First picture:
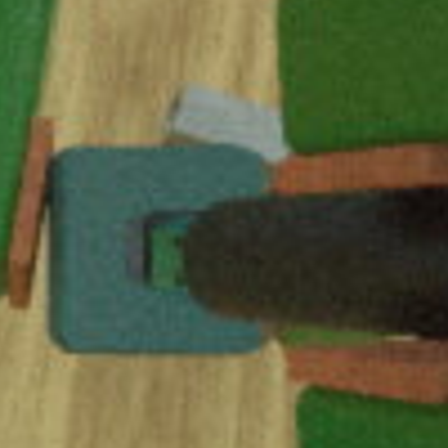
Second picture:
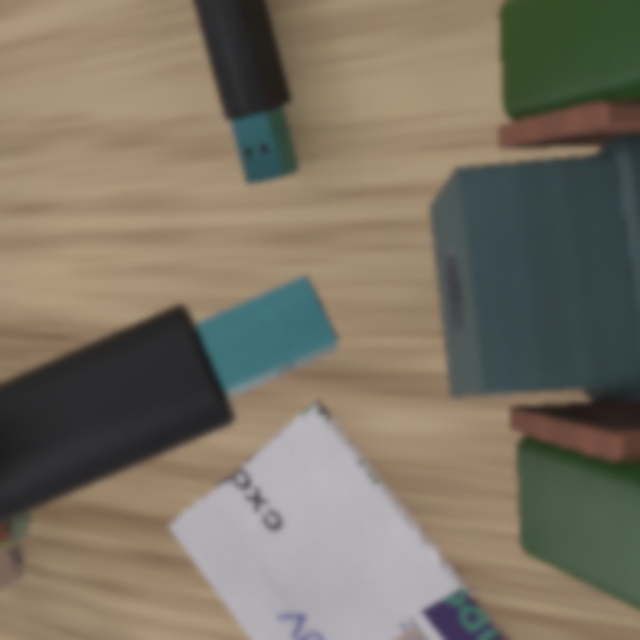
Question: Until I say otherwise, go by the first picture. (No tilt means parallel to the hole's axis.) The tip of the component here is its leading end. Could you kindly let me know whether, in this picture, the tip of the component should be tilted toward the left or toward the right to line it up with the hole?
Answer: The tip should be tilted toward the right.
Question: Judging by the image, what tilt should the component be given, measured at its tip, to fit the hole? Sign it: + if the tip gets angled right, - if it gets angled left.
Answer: 19°
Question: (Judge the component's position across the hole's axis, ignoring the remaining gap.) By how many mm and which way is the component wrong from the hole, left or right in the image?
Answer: 1 mm right
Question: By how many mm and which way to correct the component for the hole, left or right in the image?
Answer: 1 mm left
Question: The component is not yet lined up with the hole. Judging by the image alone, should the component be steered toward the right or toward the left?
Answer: Toward the left
